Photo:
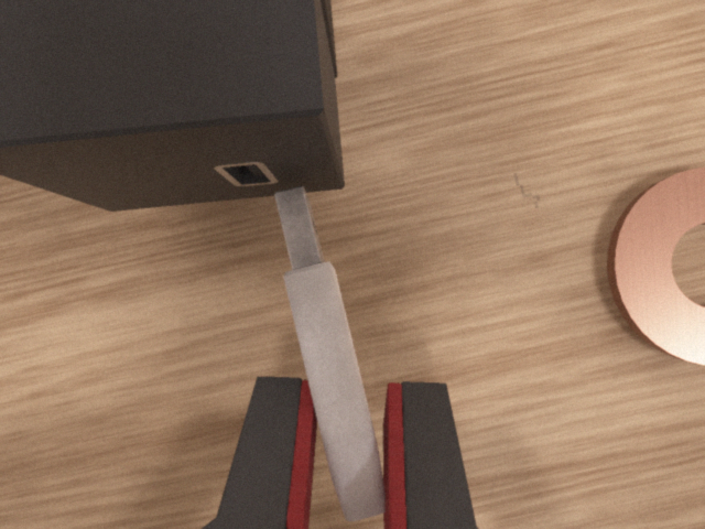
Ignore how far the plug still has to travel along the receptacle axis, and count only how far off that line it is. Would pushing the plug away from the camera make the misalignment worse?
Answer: Yes

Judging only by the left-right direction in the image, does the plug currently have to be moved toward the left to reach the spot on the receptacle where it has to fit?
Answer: Yes

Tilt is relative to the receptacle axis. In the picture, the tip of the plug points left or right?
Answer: left

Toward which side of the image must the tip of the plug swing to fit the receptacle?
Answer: Right

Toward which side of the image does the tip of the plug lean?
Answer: Left
